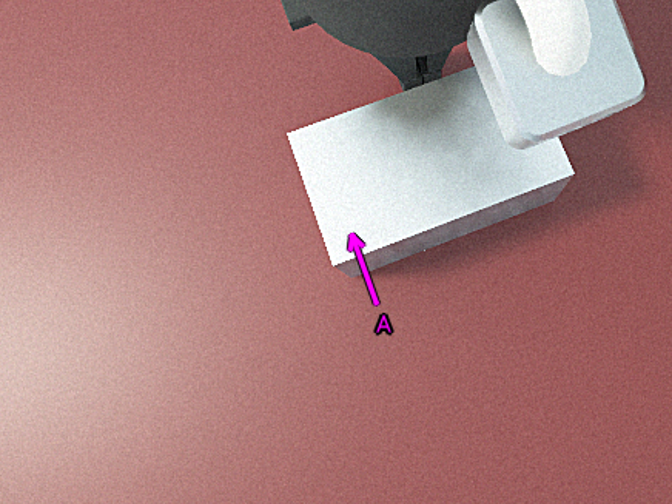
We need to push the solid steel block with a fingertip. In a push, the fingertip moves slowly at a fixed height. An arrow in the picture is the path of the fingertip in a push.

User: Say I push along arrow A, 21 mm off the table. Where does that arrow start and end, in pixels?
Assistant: From (376, 303) to (352, 235)

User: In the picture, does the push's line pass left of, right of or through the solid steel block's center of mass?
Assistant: Left of it

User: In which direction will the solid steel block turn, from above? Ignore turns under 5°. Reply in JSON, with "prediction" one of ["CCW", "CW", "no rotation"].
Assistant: {"prediction": "CW"}
